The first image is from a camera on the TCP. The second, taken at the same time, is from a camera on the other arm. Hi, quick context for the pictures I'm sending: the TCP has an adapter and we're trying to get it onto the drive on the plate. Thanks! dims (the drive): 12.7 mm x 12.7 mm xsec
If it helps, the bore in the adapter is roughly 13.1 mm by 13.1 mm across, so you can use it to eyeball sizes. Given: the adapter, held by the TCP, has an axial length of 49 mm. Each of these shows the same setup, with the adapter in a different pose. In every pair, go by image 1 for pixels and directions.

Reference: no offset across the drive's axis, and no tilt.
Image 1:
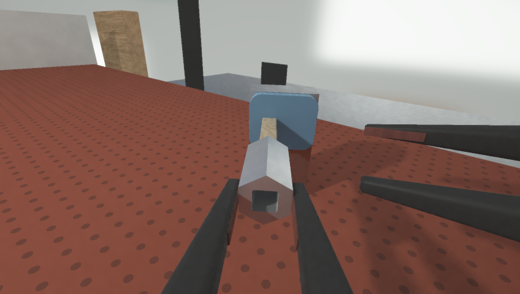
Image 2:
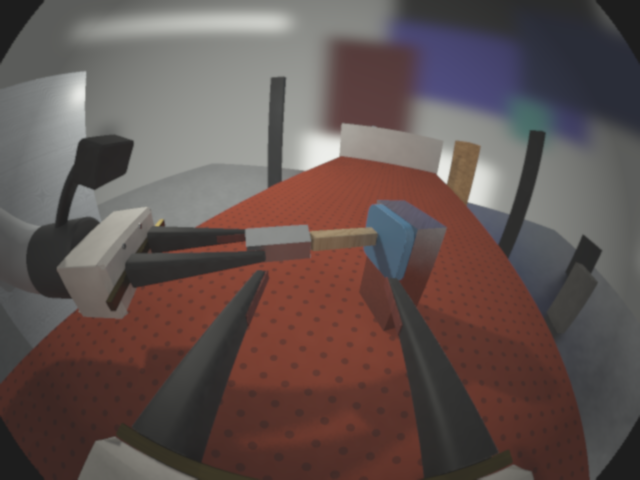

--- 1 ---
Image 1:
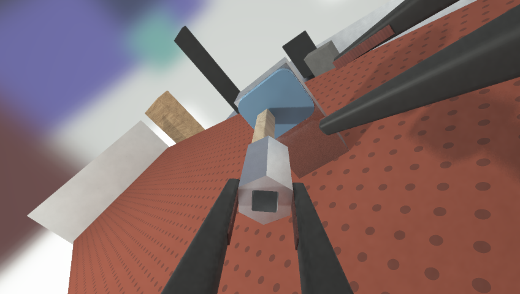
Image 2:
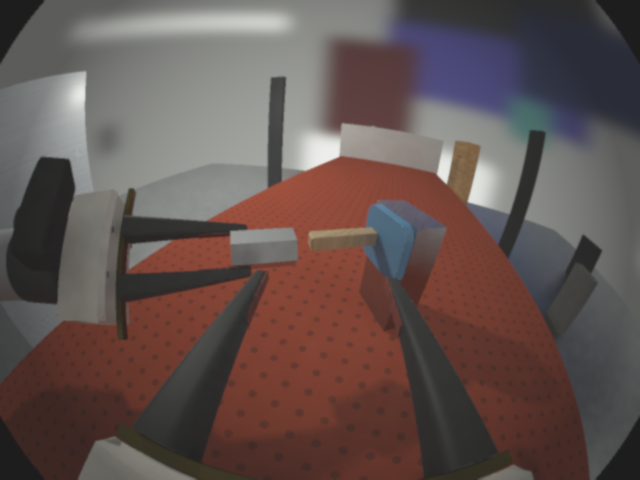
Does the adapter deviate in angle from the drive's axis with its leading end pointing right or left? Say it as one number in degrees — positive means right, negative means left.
-0.6
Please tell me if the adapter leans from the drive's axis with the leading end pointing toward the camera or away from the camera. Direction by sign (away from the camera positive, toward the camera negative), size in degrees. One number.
4.1
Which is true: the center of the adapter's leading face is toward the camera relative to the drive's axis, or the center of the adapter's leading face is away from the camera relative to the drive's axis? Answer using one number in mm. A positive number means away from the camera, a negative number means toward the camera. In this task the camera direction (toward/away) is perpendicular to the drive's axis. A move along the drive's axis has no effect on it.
-2.3
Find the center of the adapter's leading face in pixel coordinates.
(267, 155)
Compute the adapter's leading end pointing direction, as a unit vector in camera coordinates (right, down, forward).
[0.06, -0.42, 0.90]

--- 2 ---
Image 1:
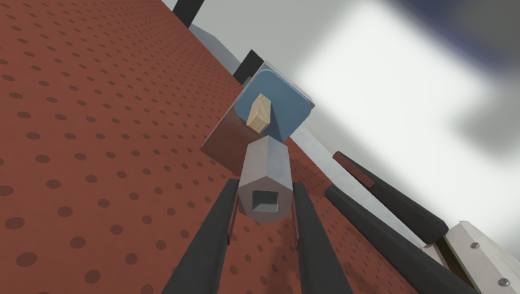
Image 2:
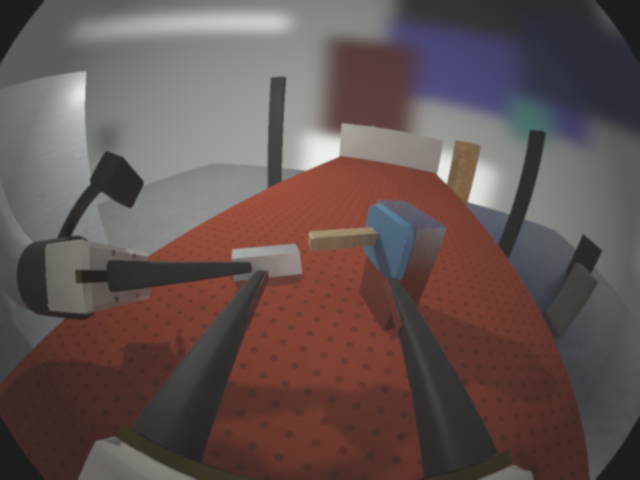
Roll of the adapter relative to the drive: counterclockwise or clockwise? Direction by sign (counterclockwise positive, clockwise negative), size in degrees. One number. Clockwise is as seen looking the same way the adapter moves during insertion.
35.9
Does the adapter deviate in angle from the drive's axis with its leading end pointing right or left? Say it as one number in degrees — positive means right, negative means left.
-0.3
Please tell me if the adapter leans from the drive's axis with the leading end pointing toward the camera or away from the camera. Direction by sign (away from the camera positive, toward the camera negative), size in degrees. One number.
-0.5
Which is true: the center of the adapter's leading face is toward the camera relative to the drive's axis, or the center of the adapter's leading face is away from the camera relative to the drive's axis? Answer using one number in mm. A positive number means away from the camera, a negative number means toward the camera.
16.7
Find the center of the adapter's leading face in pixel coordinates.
(267, 155)
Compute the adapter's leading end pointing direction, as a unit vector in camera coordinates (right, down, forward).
[0.06, -0.43, 0.90]

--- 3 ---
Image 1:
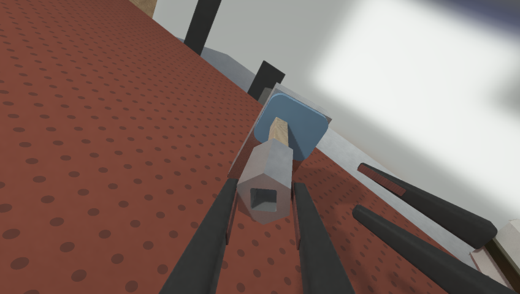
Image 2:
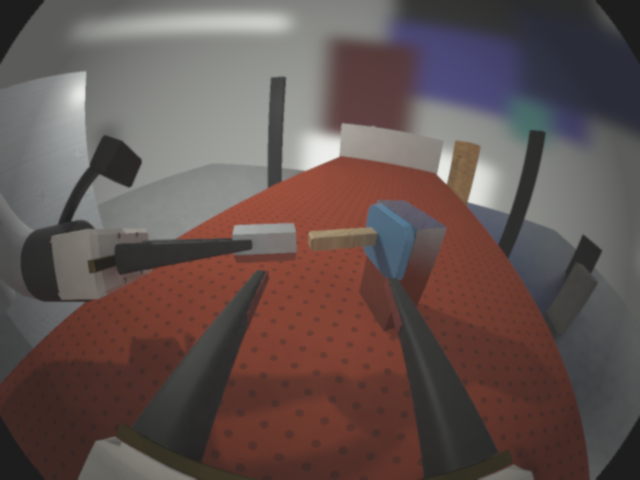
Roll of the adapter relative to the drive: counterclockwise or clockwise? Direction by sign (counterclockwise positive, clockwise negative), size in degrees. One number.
28.0
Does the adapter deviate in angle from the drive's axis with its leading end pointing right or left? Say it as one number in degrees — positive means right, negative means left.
3.4
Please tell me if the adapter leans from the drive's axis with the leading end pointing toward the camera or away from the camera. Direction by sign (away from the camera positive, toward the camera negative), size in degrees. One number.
1.8
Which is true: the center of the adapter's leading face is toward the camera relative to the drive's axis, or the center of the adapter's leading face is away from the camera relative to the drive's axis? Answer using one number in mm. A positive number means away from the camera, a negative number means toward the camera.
-0.4
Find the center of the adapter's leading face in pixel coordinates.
(273, 158)
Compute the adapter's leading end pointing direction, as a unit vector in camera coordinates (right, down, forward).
[0.16, -0.37, 0.92]
